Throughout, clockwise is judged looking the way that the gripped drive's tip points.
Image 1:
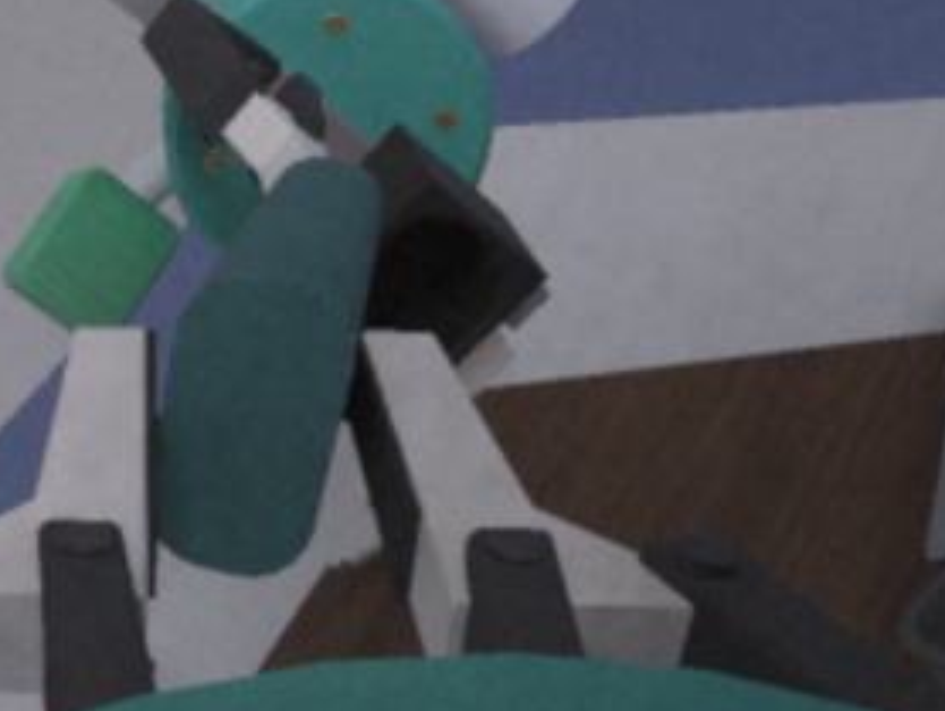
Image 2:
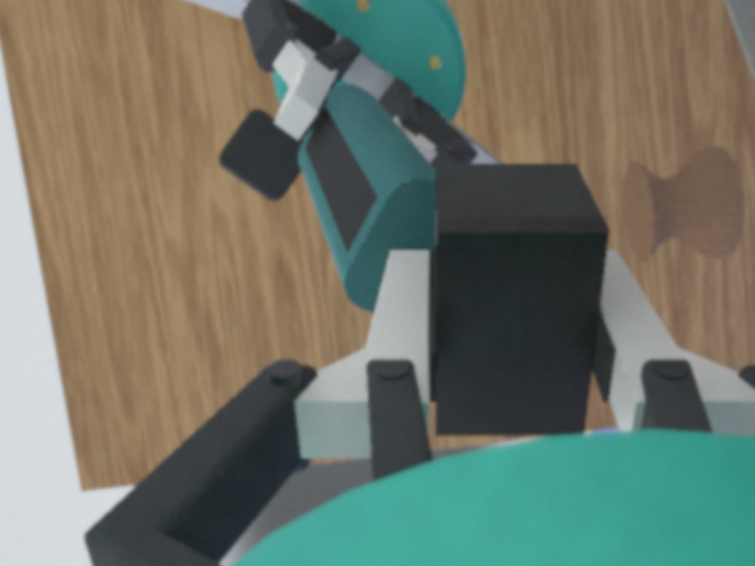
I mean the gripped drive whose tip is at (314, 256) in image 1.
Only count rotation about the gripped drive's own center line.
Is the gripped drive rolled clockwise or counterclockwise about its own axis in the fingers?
clockwise
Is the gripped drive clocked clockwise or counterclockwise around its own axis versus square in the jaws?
clockwise
